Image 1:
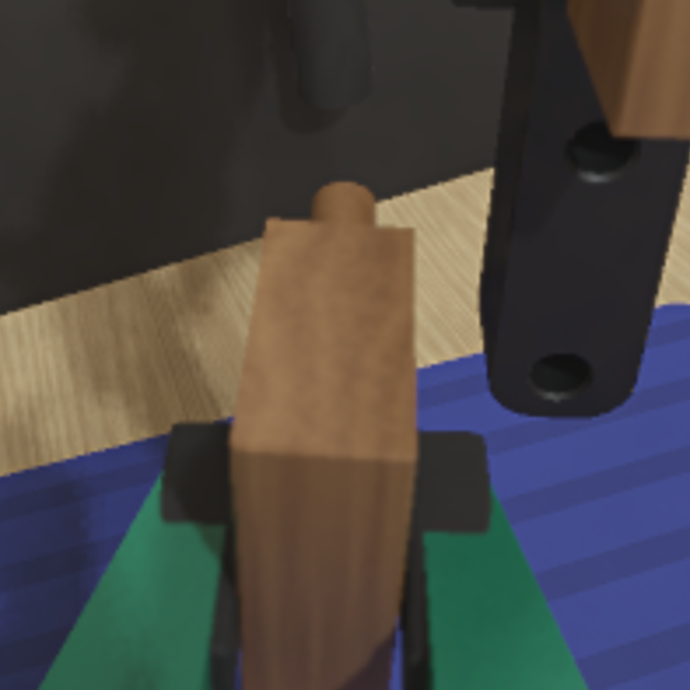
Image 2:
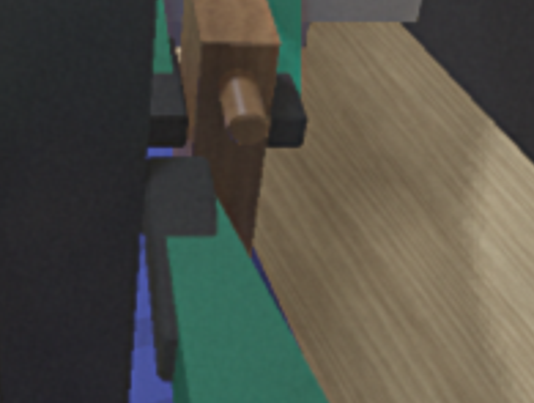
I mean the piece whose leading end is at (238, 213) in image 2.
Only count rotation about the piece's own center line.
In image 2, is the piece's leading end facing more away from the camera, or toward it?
Toward
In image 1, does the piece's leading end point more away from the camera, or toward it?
Away
